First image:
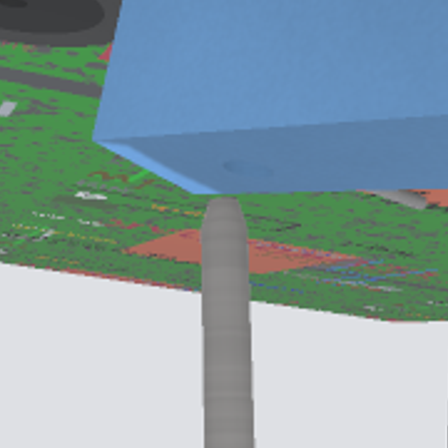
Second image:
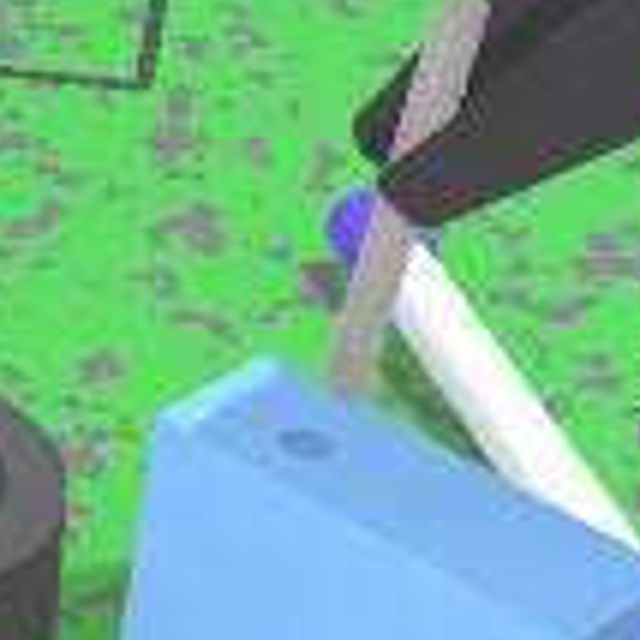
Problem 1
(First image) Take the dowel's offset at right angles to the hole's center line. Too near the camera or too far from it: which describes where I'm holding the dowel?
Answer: Too near the camera.
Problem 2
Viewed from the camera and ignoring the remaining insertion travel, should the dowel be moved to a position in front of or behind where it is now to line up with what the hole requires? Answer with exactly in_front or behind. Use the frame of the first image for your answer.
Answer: behind
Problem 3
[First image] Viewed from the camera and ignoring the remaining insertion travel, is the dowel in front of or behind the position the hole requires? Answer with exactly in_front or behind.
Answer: in_front
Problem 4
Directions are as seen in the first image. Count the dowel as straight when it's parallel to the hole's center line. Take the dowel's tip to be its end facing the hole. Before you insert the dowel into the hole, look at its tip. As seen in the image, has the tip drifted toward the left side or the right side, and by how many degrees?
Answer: The left side, 11 degrees
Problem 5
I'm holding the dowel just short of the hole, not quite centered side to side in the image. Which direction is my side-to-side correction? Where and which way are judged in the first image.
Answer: Rightward.
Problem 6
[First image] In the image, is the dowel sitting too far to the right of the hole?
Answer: No
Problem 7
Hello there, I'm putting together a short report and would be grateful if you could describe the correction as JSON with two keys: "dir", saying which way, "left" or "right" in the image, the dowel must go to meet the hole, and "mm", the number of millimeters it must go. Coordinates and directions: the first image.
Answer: {"dir": "right", "mm": 2.1}
